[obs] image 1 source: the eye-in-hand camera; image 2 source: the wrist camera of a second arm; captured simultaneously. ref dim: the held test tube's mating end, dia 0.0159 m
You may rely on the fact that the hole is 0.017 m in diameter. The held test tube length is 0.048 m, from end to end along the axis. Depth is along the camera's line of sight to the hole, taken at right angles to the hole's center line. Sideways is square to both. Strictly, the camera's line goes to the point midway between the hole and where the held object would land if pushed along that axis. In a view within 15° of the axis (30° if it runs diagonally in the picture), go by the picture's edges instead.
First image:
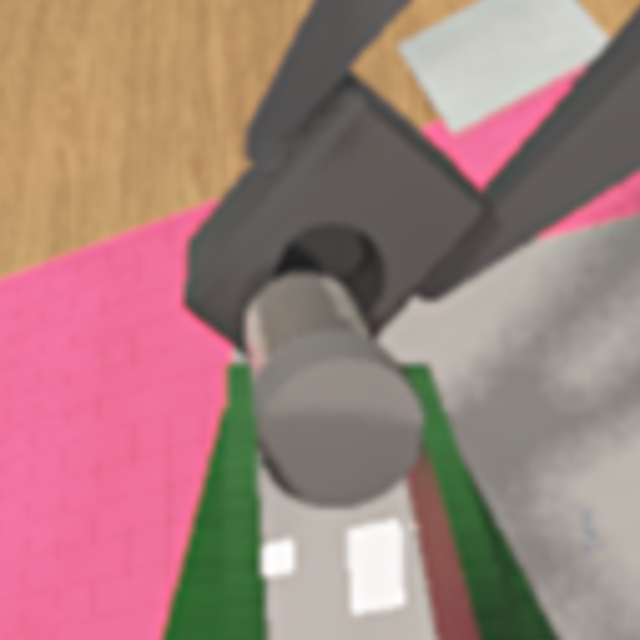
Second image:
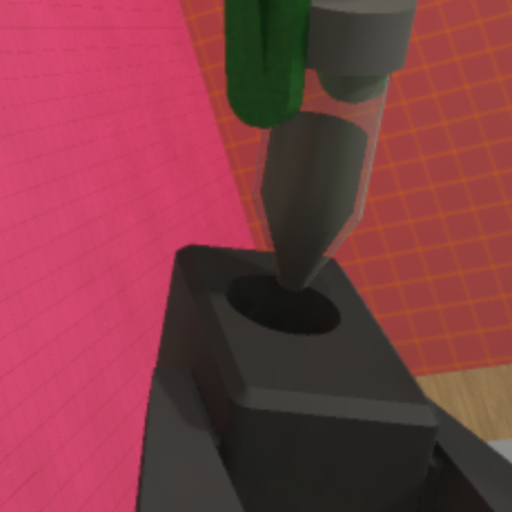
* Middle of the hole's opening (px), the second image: (281, 303)
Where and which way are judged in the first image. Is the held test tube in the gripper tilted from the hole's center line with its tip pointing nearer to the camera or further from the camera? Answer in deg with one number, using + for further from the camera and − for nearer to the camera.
-1
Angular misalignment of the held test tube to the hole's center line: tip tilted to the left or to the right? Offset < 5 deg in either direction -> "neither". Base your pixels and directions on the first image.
neither
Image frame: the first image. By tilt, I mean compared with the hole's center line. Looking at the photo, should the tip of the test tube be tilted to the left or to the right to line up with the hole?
To the right.
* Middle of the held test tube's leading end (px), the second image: (291, 284)
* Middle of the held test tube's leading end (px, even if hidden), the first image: (290, 293)
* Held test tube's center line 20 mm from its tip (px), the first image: (308, 343)
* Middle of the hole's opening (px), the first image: (330, 276)
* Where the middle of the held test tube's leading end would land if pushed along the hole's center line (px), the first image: (290, 293)
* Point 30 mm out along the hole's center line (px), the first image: (354, 352)
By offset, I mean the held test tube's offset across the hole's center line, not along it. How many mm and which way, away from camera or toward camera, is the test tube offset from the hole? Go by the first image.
1 mm away from the camera.
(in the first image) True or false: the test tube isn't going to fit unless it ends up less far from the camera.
True
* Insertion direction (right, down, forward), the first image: [0.00, -0.40, 0.92]
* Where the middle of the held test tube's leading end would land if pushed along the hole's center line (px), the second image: (291, 285)
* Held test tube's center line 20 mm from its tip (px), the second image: (311, 170)
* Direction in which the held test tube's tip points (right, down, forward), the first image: [-0.05, -0.40, 0.92]
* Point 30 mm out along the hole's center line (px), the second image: (320, 123)
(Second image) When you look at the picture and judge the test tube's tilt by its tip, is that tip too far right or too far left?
The tip is too far right.
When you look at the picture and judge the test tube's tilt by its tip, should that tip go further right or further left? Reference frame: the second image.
The tip should go further left.
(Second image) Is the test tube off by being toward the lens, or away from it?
Away from the lens, 7 mm.
